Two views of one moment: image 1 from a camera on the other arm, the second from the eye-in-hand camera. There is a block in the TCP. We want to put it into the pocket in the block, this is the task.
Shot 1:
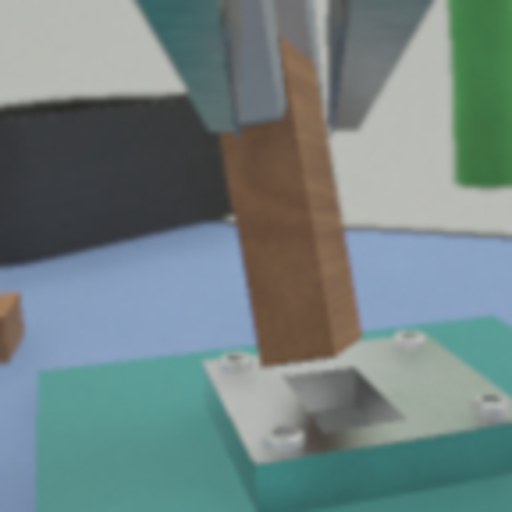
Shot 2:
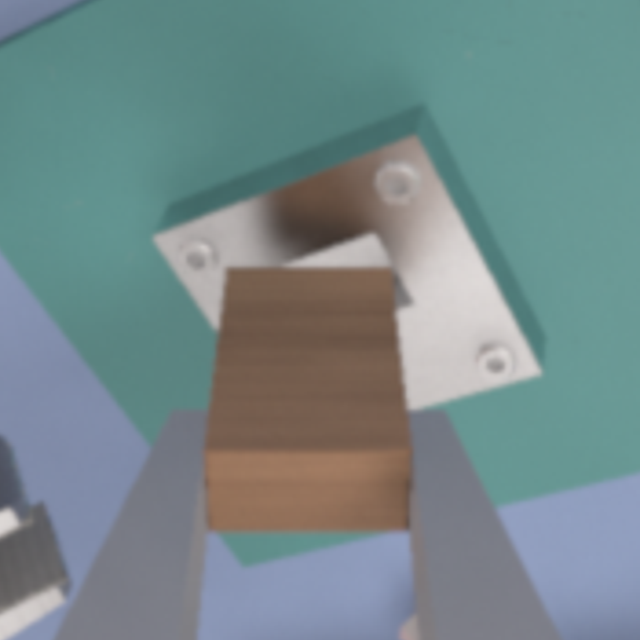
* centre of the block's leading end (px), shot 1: [315, 353]
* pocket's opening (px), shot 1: [340, 396]
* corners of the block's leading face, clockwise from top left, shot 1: [260, 369], [298, 348], [363, 338], [335, 358]
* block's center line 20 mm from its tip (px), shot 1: [295, 235]
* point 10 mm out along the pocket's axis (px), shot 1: [339, 341]
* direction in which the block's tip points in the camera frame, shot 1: [0.17, 0.98, 0.07]
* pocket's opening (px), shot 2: [320, 294]
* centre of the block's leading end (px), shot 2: [308, 303]
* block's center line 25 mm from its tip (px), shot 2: [308, 385]
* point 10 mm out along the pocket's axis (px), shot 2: [308, 333]
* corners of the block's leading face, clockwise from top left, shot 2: [226, 266], [391, 266], [388, 338], [228, 338]
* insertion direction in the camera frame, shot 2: [0.19, -0.68, 0.71]
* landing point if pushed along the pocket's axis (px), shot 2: [318, 273]
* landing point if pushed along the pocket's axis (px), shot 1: [317, 396]

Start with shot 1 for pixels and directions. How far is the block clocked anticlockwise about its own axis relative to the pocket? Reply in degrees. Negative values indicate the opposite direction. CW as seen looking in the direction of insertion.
-28

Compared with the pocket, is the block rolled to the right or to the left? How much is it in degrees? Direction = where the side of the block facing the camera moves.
28 degrees left

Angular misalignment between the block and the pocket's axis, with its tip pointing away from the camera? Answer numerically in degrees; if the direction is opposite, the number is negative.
-13

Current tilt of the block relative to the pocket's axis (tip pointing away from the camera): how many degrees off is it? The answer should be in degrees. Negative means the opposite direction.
-13

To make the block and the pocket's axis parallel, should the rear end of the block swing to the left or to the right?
right

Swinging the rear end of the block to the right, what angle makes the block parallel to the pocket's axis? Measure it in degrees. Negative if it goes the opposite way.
8

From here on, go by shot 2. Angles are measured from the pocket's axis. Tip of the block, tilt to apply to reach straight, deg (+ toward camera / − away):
13°

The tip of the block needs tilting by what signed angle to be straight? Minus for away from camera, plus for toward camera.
+13°
